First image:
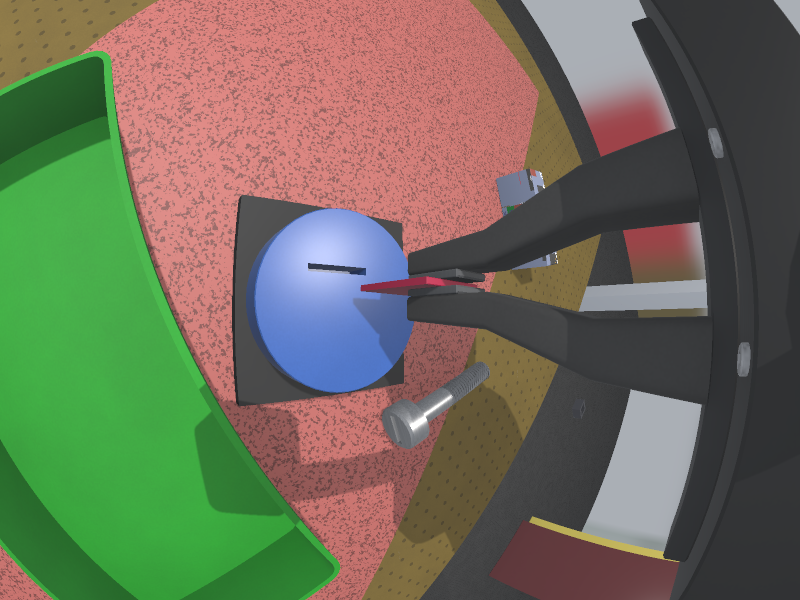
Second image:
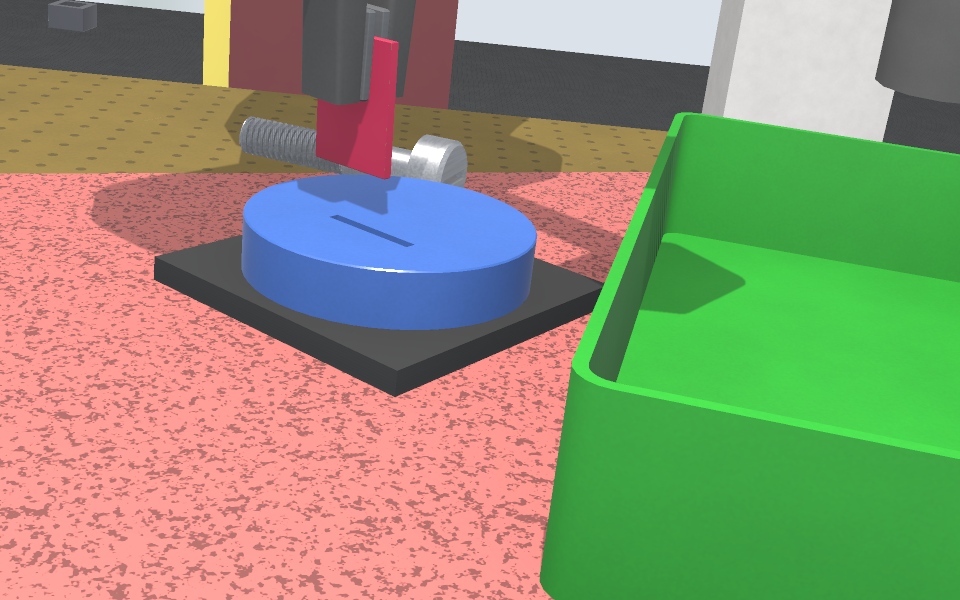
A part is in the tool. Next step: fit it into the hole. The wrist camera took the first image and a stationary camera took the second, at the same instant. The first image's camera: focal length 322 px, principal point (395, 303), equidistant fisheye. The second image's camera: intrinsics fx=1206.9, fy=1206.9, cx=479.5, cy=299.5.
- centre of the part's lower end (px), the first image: (387, 291)
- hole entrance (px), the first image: (338, 269)
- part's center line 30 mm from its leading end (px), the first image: (449, 284)
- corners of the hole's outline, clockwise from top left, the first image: (308, 263), (366, 268), (366, 275), (307, 271)
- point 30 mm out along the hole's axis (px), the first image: (387, 257)
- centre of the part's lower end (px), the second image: (352, 167)
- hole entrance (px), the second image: (371, 230)
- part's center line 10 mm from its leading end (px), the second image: (354, 126)
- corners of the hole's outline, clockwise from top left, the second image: (329, 216), (337, 214), (414, 244), (406, 247)
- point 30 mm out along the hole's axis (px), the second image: (381, 103)
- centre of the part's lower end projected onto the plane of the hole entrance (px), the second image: (349, 206)
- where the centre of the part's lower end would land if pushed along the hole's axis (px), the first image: (371, 292)

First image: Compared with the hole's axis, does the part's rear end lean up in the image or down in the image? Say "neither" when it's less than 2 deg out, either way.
neither

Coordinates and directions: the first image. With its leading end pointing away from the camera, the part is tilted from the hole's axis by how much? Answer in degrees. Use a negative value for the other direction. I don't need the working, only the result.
-2

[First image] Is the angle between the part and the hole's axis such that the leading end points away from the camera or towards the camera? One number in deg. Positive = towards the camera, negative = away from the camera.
2

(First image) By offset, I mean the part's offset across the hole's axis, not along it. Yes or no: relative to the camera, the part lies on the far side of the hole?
Yes

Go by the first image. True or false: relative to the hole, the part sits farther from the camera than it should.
True

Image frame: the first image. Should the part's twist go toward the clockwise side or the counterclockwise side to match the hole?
counterclockwise
